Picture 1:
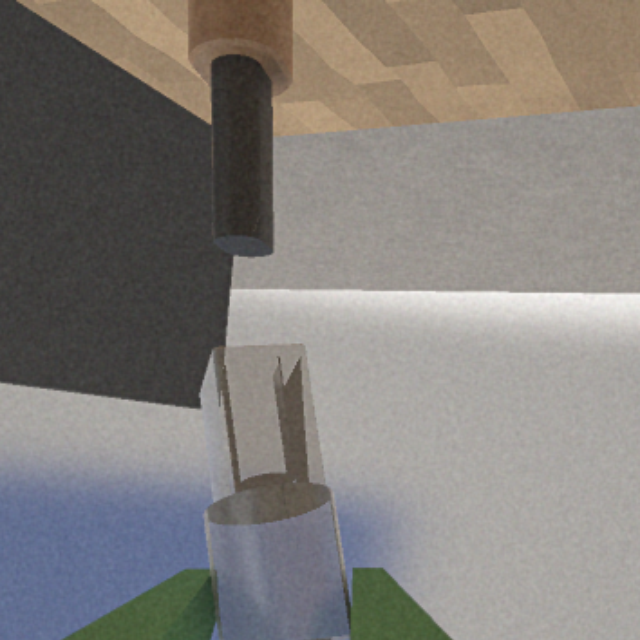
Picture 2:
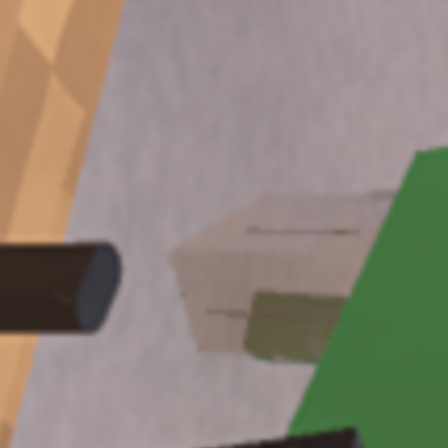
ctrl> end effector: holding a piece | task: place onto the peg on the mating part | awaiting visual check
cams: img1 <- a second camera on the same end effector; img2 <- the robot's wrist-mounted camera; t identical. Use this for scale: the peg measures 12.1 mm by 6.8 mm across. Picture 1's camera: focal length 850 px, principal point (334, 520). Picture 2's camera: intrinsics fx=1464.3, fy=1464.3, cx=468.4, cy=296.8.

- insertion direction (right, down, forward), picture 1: [0.00, -1.00, -0.07]
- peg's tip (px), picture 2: (100, 287)
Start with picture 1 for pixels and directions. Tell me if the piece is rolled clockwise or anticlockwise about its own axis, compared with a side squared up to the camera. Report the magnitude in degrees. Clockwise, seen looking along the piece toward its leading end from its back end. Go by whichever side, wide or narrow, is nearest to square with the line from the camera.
12° clockwise
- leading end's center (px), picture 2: (233, 271)
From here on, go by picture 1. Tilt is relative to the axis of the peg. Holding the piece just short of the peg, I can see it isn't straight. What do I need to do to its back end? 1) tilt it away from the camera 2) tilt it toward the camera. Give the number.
1
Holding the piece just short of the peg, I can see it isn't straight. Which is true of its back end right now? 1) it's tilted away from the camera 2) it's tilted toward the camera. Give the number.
2
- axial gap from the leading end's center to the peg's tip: 16.8 mm
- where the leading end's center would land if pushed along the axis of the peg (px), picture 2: (106, 273)
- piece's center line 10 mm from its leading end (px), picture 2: (299, 274)
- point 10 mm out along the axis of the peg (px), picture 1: (244, 319)
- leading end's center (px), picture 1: (249, 369)
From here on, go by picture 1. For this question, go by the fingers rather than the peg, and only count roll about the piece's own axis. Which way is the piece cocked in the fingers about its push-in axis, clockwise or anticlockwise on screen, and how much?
clockwise, 16°
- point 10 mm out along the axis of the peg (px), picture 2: (175, 286)
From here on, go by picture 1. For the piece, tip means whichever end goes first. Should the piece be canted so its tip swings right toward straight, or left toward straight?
Right
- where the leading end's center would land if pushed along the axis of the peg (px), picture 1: (248, 250)
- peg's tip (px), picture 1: (244, 247)
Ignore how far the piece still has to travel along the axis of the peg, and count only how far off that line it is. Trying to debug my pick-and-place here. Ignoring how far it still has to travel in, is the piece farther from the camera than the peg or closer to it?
Farther
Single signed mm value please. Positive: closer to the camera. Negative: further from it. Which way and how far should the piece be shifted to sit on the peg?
2.1
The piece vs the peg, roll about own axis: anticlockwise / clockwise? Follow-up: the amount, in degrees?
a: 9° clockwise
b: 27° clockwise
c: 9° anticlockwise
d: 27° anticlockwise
b
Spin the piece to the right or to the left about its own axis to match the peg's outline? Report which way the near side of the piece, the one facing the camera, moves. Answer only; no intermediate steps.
left
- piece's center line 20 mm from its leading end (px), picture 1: (268, 504)
